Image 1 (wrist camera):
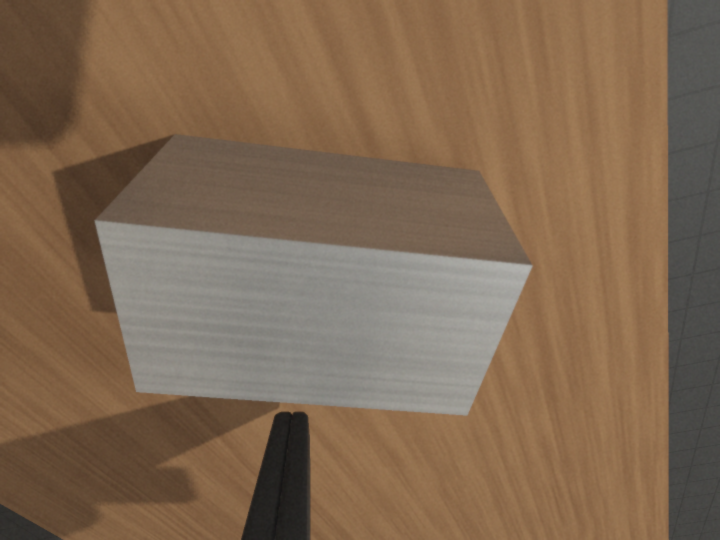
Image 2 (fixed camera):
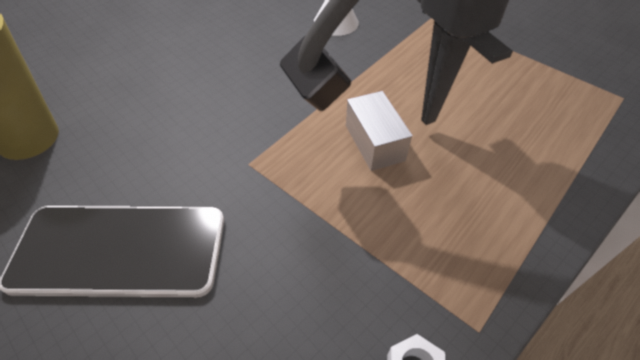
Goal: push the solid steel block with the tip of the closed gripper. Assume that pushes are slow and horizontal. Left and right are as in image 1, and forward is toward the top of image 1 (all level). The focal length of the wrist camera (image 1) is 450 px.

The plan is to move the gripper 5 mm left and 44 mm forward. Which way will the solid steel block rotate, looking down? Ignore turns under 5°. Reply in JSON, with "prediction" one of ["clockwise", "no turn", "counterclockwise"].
{"prediction": "clockwise"}
